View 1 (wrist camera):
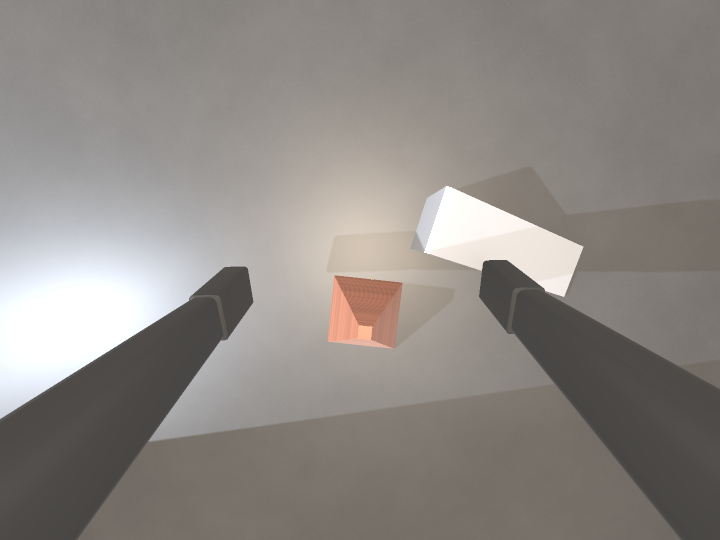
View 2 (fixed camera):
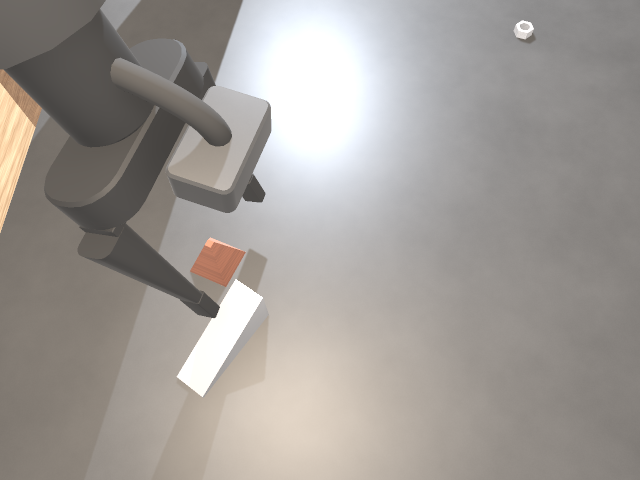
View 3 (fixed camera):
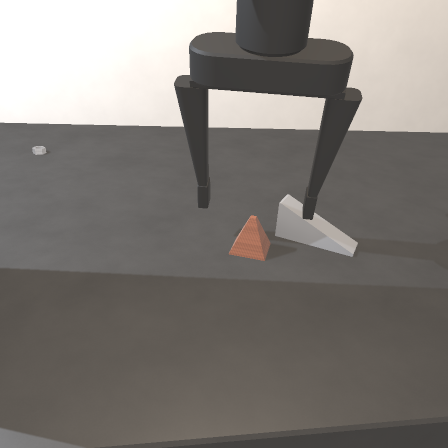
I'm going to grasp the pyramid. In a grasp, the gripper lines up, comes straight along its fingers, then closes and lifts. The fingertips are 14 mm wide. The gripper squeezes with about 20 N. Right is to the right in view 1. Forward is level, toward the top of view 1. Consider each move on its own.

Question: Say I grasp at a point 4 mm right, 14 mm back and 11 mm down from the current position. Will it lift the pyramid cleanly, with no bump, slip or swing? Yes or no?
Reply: Yes

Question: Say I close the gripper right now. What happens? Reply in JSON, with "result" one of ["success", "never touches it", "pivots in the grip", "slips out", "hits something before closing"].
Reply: {"result": "never touches it"}

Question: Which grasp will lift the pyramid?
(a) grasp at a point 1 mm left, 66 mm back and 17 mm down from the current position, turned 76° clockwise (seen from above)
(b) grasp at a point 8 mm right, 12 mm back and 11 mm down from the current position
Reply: (b)

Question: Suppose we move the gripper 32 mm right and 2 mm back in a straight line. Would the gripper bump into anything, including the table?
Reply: No.

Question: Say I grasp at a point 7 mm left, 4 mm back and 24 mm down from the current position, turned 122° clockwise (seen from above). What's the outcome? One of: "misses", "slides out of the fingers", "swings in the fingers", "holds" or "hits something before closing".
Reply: slides out of the fingers

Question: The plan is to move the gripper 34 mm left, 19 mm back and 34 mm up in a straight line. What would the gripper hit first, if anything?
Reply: Nothing
